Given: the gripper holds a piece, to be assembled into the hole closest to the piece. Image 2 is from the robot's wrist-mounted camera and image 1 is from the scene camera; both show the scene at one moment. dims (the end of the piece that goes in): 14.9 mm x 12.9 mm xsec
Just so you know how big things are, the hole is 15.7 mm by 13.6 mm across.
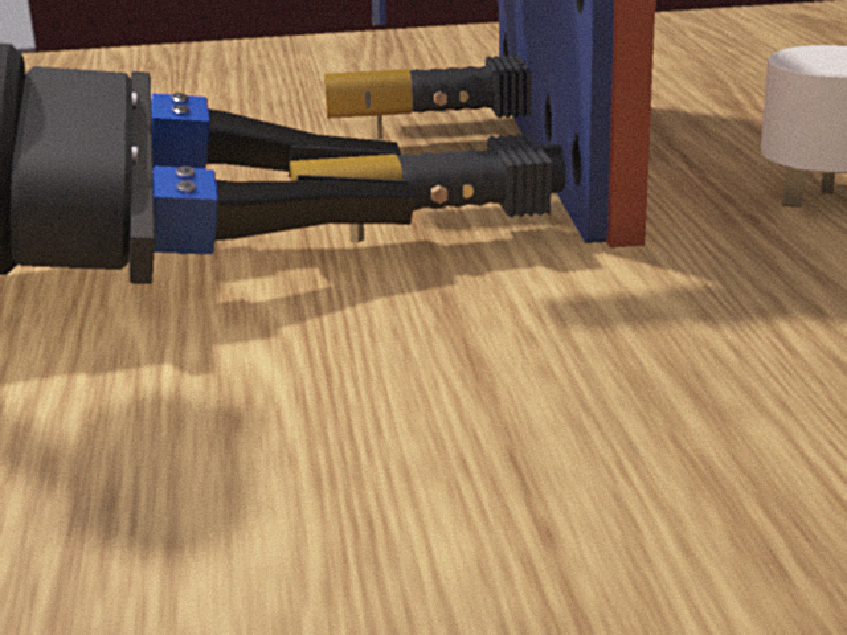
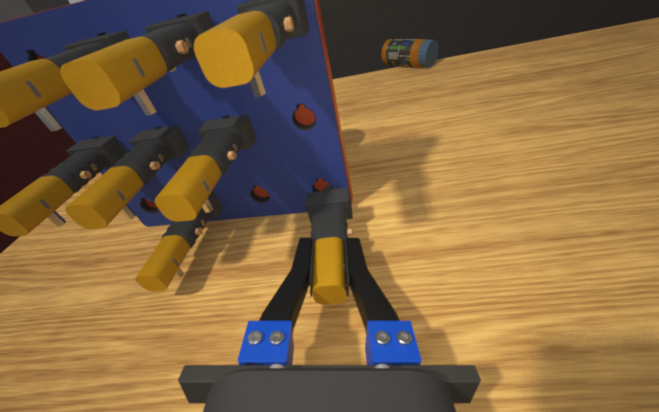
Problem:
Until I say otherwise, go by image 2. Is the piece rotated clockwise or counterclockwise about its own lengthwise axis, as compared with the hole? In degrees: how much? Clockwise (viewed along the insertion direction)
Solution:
1 deg clockwise
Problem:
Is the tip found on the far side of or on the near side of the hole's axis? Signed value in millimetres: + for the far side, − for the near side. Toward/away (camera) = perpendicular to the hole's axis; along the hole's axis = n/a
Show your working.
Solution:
Image 2: tip at [329, 194], hole at [322, 189]
Image 1: tip at [560, 171], hole at [576, 163]
Let g be the gap along the axis, d the offset away from image 2's camera, and s the offset to the right in image 2
s ≈ 5.7 mm
In image 2 it looks 2.7 mm out along the axis: 0.62 g + 0.79 d - 0.02 s = 2.7
In image 1 it looks 5.0 mm out along the axis: 0.98 g + 0.12 d - 0.16 s = 5.0
Solving: g = 6.2 mm, d = -1.3 mm
So: -1.3
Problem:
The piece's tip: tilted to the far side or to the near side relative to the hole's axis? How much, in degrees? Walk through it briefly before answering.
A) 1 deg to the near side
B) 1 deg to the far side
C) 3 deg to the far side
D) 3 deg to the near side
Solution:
Tip at [329, 194]
50 mm back along its center line: [329, 245]
If it were straight, that would be at [322, 247]
The difference has a component of 2.6 px to the near side
At about 1.14 px/mm, that's 2.6 / 1.14 = 2.3 mm
Its tail end leans asin(2.3 / 50) = 3° that way, so its tip points to the far side
So: C
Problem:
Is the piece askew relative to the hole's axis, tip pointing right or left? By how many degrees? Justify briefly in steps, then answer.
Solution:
Tip at [329, 194]
50 mm back along its center line: [329, 245]
If it were straight, that would be at [322, 247]
The difference has a component of 6.4 px right
At about 1.72 px/mm, that's 6.4 / 1.72 = 3.7 mm
Its tail end leans asin(3.7 / 50) = 4° that way, so its tip points left
So: 4 deg left
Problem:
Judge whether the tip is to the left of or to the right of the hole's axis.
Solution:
right
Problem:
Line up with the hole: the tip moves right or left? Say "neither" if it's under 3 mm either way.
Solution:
left
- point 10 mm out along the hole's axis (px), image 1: [545, 164]
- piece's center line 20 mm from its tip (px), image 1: [497, 175]
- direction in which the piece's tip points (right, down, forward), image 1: [0.98, -0.09, 0.16]
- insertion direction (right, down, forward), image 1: [0.99, -0.07, 0.08]
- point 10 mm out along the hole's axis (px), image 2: [320, 197]
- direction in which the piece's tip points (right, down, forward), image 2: [0.00, -0.63, 0.78]
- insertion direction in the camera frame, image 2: [0.08, -0.66, 0.75]
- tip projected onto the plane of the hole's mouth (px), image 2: [330, 188]
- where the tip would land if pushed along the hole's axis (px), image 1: [580, 170]
